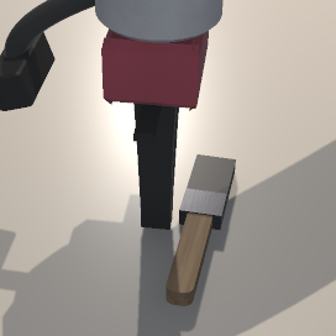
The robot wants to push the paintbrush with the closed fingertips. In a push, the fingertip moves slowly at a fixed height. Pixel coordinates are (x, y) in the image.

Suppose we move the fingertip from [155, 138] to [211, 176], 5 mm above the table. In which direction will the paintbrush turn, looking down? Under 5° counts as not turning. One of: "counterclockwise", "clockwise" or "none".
clockwise
